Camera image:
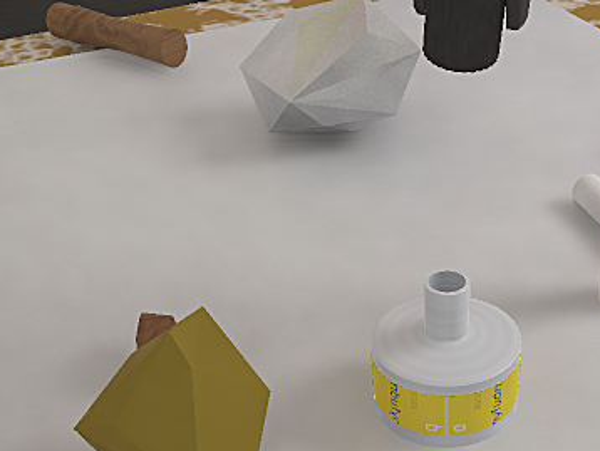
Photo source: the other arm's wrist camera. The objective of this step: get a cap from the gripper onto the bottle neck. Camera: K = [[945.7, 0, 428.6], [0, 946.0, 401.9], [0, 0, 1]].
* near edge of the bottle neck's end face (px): (446, 294)
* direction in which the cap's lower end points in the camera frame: [-0.07, 0.63, 0.78]
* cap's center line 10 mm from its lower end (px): (465, 9)
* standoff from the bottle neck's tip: 48 mm
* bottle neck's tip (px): (447, 281)
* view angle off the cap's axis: 60°
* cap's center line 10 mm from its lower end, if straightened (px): (461, 5)
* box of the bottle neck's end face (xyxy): [424, 268, 469, 294]
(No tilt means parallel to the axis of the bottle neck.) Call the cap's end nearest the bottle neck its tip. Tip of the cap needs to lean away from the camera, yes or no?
No
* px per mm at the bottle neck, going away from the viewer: 2.3
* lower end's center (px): (460, 51)
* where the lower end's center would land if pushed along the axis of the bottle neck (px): (457, 237)
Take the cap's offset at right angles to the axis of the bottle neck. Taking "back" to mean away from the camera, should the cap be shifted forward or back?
forward
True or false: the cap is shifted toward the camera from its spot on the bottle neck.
False
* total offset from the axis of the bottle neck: 20 mm
